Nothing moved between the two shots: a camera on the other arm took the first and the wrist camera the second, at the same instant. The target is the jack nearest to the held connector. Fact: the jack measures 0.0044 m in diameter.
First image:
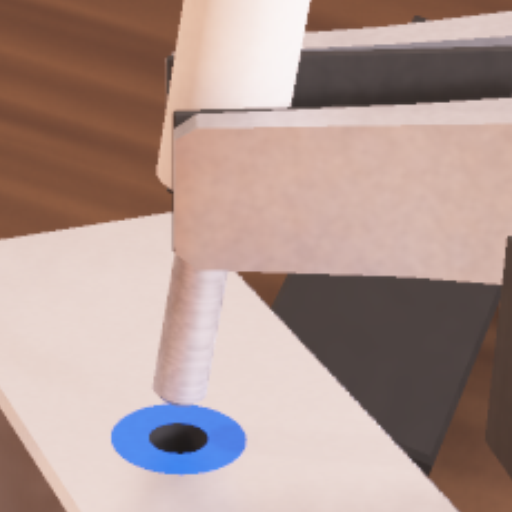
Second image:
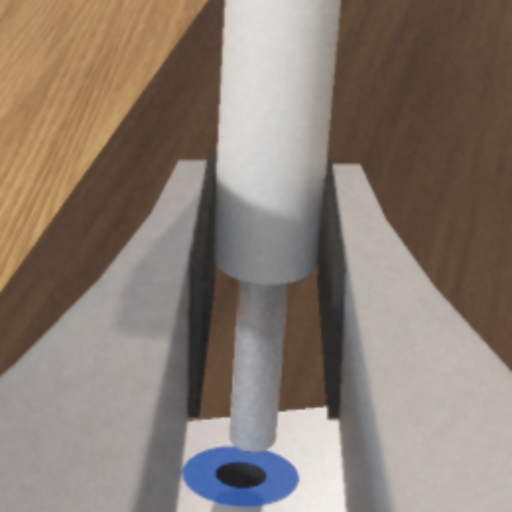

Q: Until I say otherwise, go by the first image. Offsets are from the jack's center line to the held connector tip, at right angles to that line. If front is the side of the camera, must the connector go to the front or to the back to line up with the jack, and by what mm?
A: To the front, 0.8 mm.
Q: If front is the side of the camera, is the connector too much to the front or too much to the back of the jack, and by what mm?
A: Too much to the back, 0.8 mm.
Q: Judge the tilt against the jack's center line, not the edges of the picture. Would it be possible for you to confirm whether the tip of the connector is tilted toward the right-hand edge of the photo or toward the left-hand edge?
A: It is tilted toward the left-hand edge.
